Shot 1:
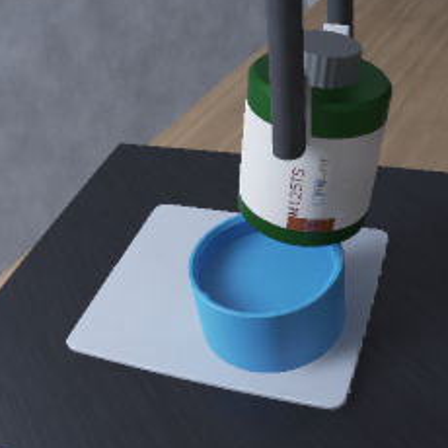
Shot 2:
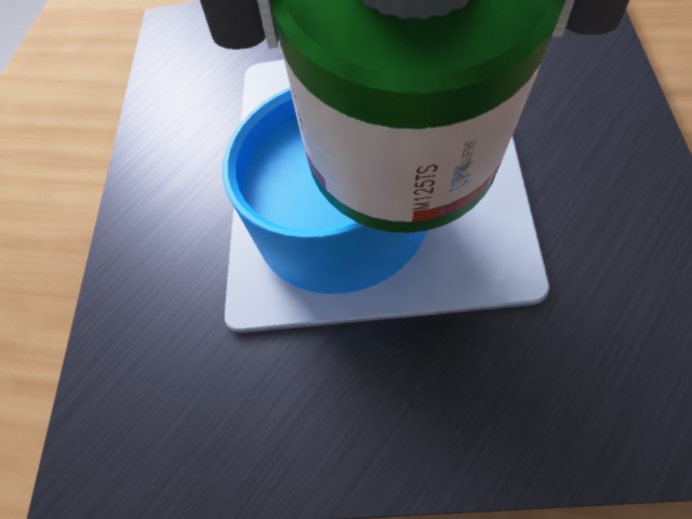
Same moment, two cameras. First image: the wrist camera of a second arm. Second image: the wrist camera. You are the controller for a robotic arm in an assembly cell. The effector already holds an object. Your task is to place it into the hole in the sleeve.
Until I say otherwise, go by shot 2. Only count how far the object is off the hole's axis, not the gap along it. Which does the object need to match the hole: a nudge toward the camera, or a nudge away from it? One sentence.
It needs a nudge away from the camera.
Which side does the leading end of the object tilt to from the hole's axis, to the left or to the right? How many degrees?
4 degrees left
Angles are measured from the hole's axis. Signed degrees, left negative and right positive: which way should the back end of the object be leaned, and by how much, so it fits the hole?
-4°
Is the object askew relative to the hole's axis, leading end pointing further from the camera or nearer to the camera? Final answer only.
Further
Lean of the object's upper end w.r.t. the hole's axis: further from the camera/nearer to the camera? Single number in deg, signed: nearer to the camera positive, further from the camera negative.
10
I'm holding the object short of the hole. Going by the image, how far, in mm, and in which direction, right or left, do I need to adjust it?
23.6 mm, left
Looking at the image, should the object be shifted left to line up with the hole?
Yes
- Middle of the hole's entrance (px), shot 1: (265, 257)
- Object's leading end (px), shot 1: (302, 208)
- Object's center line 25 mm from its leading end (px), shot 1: (309, 158)
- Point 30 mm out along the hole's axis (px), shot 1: (256, 199)
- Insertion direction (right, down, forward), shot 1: [0.14, 0.81, 0.57]
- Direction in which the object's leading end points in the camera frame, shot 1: [-0.06, 0.83, 0.55]
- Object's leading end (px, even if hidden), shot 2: (402, 147)
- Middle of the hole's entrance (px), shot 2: (321, 150)
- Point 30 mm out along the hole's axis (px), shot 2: (299, 74)
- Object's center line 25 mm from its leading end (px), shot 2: (406, 92)
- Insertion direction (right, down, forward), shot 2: [0.16, 0.50, 0.85]
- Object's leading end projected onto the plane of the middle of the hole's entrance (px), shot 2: (404, 163)
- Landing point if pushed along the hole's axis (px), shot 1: (303, 221)
